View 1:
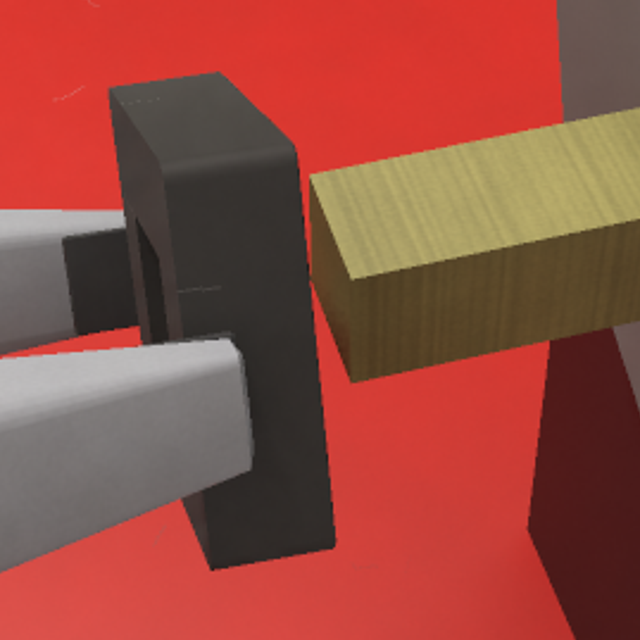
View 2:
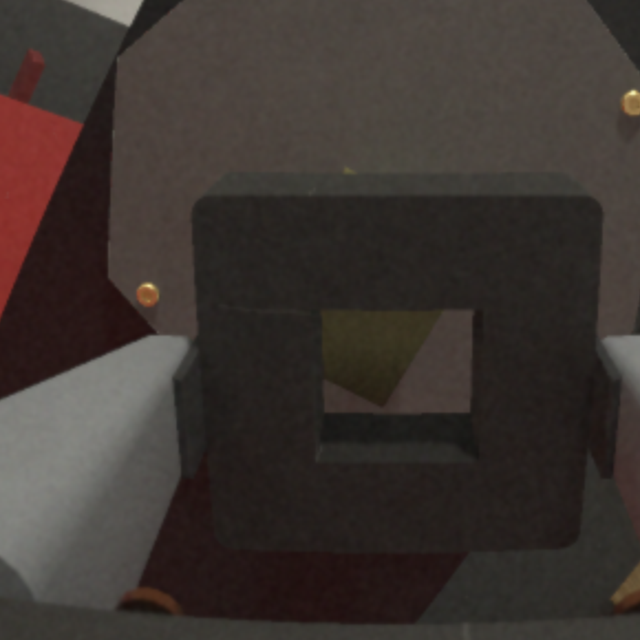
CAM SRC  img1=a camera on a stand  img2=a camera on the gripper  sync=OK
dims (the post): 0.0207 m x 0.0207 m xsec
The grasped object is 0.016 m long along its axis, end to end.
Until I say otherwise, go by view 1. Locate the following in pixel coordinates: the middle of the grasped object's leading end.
(274, 297)
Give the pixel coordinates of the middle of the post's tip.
(330, 279)
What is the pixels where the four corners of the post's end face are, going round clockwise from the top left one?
(309, 174), (351, 279), (350, 384), (310, 280)
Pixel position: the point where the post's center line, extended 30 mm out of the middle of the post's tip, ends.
(116, 325)
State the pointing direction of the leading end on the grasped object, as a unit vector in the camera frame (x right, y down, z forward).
[0.98, -0.16, 0.14]
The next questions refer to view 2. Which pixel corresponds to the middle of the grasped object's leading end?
(397, 346)
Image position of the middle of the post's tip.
(357, 330)
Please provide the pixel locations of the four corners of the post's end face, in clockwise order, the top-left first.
(330, 246), (446, 306), (383, 408), (270, 352)
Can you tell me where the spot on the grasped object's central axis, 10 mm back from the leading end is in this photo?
(397, 372)
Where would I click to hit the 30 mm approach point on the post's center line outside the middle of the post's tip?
(350, 420)
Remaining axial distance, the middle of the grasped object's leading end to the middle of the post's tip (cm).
0.90 cm
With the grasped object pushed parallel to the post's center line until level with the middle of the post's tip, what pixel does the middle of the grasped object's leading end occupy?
(396, 322)
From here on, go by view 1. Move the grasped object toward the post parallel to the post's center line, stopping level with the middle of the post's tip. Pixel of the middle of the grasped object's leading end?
(339, 283)
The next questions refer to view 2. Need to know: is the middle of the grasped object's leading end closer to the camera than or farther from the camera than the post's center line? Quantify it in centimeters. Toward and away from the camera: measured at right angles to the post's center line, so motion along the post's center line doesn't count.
0.15 cm closer
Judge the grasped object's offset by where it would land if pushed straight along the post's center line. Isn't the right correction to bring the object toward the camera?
No
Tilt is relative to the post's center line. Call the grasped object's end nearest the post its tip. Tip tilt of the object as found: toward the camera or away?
As found, the tip is tilted 3° away from the camera.
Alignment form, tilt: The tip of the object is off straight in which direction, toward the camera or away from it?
The tip is off straight by 3° away from the camera.
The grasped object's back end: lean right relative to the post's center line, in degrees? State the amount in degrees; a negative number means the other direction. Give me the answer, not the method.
-1
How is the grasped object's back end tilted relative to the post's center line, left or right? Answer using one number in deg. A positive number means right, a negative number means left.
-1
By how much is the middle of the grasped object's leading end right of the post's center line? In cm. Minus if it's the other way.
0.62
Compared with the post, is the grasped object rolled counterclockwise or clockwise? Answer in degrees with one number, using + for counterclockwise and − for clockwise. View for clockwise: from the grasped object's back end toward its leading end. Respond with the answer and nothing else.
29
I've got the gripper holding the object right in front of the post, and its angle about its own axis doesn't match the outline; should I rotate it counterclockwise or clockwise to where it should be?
Rotate it 29° clockwise.
